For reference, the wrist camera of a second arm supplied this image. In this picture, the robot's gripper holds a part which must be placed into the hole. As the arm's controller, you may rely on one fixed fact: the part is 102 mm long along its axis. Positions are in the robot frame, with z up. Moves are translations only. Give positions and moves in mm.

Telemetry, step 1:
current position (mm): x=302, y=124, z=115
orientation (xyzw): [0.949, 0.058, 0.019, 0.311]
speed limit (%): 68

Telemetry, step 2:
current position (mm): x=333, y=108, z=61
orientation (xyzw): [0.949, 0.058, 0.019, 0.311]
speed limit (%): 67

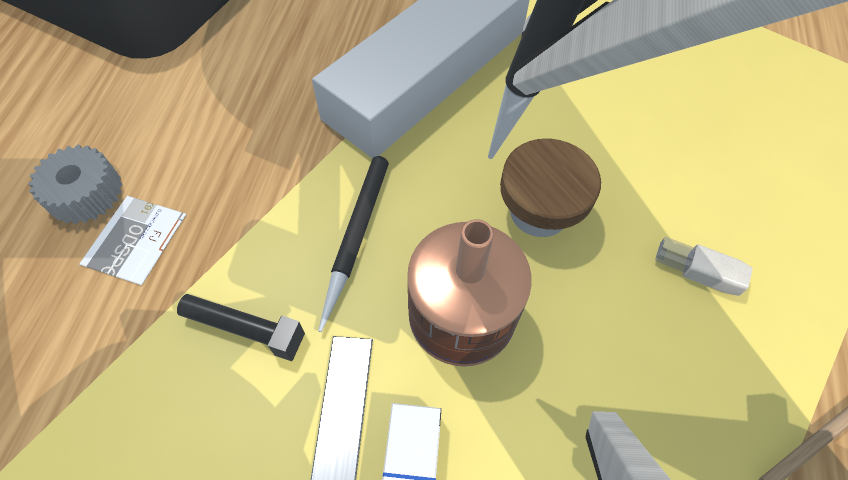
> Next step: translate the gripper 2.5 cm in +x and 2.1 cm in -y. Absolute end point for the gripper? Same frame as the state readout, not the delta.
x=358, y=87, z=61
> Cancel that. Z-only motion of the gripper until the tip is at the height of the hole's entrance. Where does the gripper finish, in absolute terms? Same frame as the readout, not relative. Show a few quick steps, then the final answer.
Now at x=333, y=108, z=61
Move by x=0, y=0, z=-40
x: 333 + 0 = 333
y: 108 + 0 = 108
z: 61 - 40 = 21
Answer: x=333, y=108, z=21
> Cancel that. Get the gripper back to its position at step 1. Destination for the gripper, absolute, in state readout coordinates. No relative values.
x=302, y=124, z=115
